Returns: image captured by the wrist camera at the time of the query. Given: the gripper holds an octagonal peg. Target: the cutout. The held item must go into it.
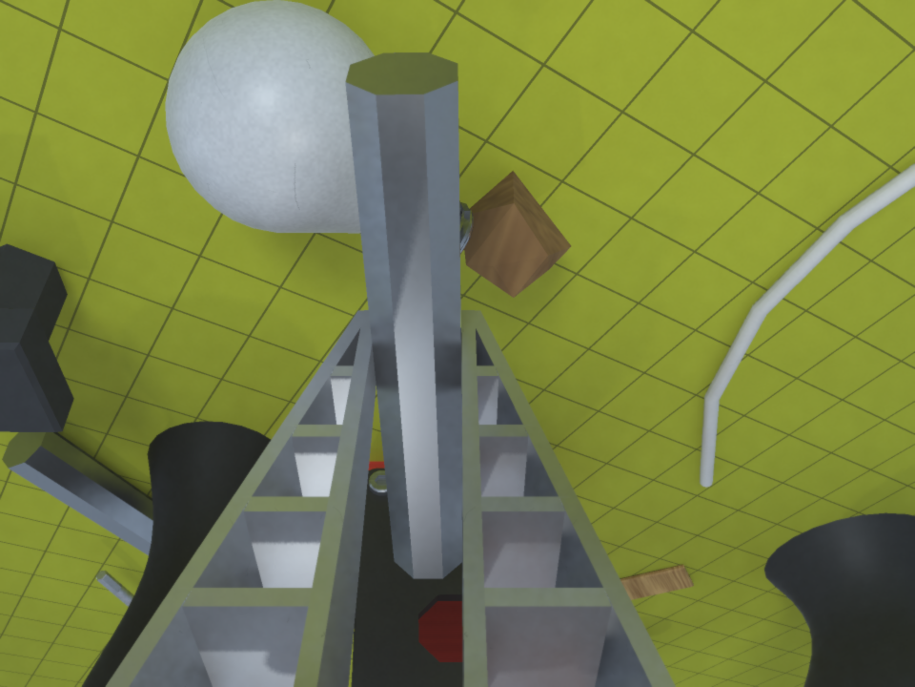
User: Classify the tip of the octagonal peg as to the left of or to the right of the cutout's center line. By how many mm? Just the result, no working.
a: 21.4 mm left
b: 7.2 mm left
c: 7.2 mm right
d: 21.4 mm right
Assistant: b
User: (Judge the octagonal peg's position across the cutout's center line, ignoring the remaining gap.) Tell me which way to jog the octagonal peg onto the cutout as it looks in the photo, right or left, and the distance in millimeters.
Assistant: Right, 7.2 millimeters
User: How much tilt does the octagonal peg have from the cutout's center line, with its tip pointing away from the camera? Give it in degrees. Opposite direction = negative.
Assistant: -7.5
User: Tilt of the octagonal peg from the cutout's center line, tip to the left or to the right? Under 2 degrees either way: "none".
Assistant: right
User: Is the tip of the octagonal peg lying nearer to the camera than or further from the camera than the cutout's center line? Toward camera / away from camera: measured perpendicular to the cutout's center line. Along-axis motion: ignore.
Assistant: further
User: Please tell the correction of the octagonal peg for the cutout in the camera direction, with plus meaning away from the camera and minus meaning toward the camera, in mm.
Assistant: -1.5 mm
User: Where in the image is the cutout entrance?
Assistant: [453, 627]
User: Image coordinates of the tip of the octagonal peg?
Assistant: [429, 549]
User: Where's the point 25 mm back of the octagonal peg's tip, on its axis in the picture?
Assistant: [424, 466]
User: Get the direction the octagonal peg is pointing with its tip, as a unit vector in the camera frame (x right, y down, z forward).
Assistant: [0.01, 0.77, 0.64]
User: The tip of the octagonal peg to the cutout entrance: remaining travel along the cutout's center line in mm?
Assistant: 32.5 mm
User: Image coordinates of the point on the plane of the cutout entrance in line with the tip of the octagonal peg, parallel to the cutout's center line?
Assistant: [423, 617]
